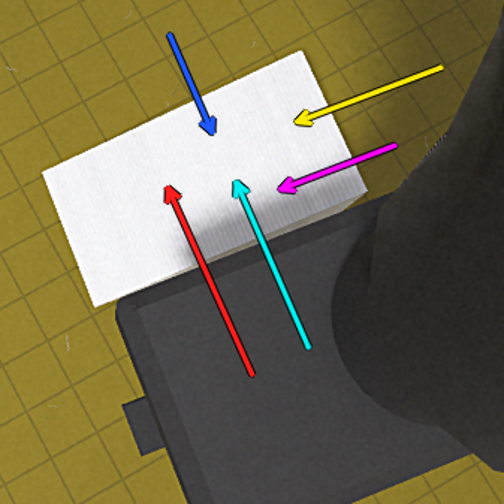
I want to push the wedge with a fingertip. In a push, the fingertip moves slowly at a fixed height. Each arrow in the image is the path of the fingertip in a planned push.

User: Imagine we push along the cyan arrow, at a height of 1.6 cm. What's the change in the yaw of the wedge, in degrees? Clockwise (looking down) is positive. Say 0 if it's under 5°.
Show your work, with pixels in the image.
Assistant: The push goes from (308, 347) to (236, 182).
In the image, it goes mostly up.
The center of mass is at (227, 173). Projected to the push's height, it's at (230, 168).
The push's line passes through the center of mass.
Pushing up, through the center of mass, slides it with almost no turn.
Answer: 0
